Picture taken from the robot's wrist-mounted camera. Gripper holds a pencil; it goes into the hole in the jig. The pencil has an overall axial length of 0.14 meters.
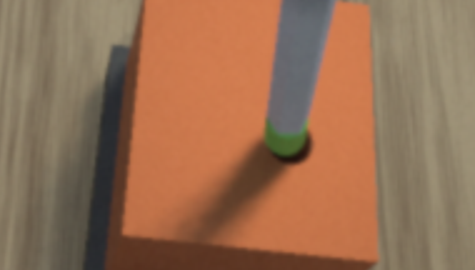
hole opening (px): (289, 141)
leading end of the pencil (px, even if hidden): (284, 135)
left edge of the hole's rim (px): (268, 140)
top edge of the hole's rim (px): (288, 120)
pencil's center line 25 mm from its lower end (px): (291, 97)
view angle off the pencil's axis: 17°
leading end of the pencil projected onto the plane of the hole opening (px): (279, 143)
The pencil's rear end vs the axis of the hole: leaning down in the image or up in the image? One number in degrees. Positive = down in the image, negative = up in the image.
3
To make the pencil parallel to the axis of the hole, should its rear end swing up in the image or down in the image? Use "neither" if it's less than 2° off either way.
up
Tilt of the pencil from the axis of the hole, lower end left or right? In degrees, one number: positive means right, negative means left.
9
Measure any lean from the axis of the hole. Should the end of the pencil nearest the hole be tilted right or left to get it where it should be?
left
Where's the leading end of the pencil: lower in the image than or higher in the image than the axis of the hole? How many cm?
0.1 cm lower
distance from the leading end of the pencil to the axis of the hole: 0.3 cm
